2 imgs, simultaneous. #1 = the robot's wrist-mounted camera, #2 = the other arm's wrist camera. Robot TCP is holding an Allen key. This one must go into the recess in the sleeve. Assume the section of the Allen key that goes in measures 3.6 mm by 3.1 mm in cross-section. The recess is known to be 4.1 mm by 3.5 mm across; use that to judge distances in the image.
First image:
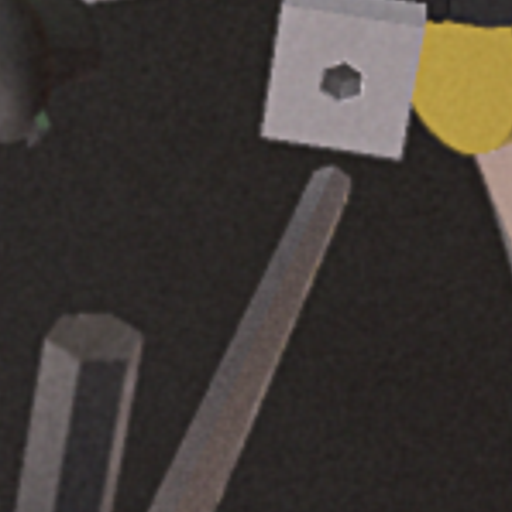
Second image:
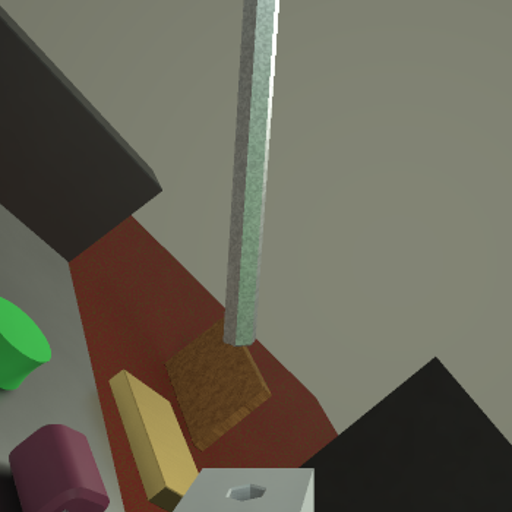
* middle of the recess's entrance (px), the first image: (342, 82)
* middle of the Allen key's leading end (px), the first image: (331, 183)
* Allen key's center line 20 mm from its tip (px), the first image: (281, 293)
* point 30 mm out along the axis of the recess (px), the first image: (309, 261)
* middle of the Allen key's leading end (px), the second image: (239, 342)
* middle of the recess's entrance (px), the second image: (246, 492)
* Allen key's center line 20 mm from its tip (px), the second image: (251, 155)
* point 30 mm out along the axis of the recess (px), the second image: (240, 214)
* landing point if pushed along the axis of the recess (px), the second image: (242, 487)
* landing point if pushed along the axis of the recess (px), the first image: (347, 95)
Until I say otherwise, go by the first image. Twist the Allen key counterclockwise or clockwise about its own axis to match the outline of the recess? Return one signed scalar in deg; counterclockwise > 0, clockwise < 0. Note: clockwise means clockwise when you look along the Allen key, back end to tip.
1
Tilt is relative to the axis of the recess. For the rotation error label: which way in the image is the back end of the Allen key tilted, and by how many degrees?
Left, 6°
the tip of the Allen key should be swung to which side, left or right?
left
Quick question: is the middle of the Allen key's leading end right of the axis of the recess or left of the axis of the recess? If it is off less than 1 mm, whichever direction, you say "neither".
neither
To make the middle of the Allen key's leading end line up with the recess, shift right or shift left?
left
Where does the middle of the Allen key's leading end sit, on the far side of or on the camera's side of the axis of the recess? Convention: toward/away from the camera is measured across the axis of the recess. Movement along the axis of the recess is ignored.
far side
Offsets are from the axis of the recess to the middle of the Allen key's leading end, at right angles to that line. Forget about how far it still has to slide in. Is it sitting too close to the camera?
No
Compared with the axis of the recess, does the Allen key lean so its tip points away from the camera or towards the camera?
away
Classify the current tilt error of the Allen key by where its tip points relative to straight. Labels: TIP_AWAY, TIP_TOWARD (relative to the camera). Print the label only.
TIP_AWAY
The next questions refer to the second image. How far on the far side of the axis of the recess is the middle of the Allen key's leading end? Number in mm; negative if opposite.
1.3
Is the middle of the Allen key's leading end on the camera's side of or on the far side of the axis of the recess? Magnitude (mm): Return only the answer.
1.3 mm to the far side
